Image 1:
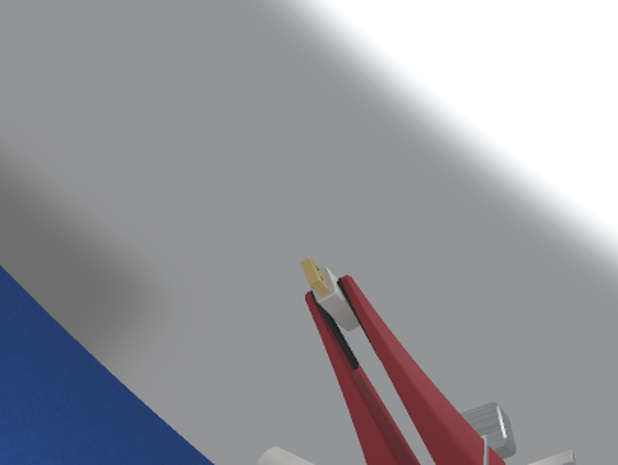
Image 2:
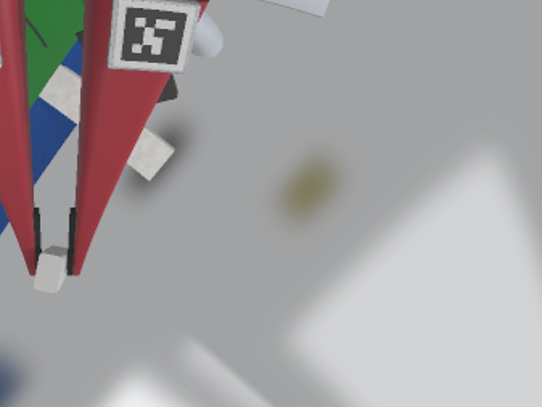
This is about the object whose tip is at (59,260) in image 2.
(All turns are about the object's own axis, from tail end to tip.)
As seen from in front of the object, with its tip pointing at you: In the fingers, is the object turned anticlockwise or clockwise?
anticlockwise

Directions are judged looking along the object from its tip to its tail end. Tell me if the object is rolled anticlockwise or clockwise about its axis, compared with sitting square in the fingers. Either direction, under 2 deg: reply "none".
anticlockwise

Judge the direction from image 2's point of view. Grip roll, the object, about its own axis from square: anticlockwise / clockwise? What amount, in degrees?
clockwise, 11 deg
